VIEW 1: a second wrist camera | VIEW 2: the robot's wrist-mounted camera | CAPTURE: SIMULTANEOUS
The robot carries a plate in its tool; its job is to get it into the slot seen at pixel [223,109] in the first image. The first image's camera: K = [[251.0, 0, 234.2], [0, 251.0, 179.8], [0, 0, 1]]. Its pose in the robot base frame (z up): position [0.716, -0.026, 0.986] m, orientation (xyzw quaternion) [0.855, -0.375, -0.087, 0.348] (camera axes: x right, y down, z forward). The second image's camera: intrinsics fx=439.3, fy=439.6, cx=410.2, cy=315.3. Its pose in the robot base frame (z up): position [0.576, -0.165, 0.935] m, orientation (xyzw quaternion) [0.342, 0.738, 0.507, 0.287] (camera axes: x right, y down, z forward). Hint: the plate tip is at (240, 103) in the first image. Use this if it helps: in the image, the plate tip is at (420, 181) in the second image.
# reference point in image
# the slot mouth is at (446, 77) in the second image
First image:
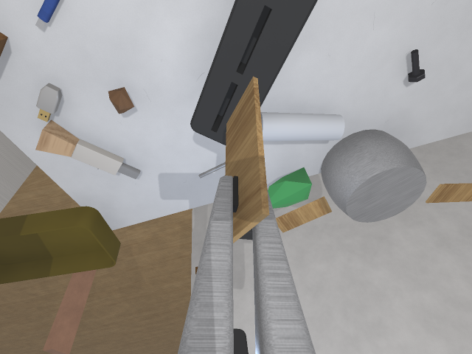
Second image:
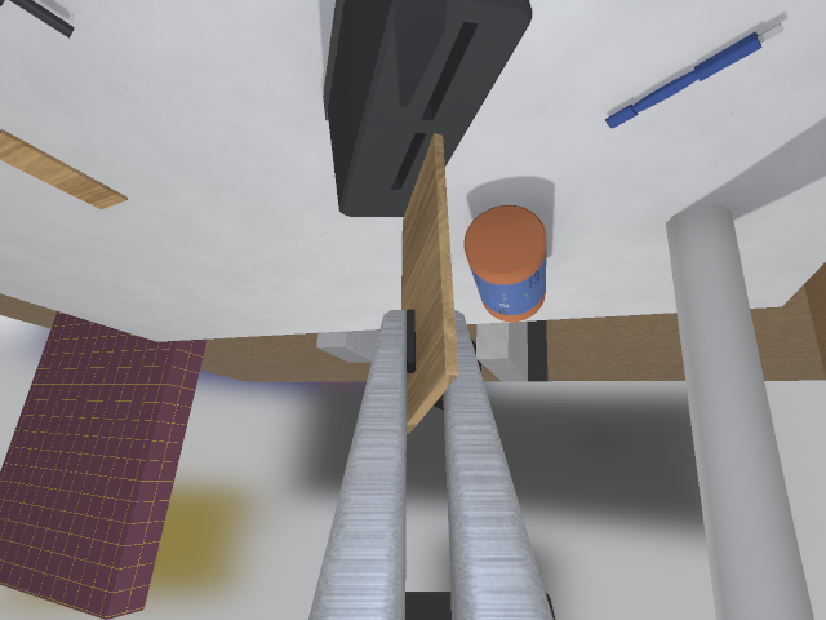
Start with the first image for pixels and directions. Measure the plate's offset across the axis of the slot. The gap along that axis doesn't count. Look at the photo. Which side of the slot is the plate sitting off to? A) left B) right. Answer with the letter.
B
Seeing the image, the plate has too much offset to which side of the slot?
The right
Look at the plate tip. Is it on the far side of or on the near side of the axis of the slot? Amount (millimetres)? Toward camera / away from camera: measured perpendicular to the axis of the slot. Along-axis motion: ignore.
Near side, 18.2 mm
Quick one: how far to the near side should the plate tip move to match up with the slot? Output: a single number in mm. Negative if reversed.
-18.2
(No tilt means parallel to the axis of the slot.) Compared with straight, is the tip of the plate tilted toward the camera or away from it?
The tip is tilted 18° toward the camera.
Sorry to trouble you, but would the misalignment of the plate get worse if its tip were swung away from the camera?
No
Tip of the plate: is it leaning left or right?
Left.
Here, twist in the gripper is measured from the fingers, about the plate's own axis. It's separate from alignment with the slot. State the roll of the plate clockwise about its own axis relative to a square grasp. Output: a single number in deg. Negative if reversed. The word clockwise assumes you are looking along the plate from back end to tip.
16
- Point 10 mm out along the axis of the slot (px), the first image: (221, 114)
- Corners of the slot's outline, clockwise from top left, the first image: (231, 82), (237, 85), (216, 132), (210, 130)
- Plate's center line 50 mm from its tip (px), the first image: (241, 168)
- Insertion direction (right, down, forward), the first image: [0.10, -0.59, 0.80]
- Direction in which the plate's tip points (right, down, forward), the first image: [0.00, -0.83, 0.56]
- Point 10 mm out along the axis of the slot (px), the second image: (451, 102)
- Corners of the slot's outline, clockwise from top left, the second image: (463, 22), (478, 24), (433, 120), (421, 119)
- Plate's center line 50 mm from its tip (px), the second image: (422, 295)
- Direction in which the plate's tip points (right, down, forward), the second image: [0.00, -0.83, 0.56]
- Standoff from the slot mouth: 27.4 mm
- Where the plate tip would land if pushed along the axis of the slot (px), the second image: (409, 116)
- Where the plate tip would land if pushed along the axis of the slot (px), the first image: (243, 89)
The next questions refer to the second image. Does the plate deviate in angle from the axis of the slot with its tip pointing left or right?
Right
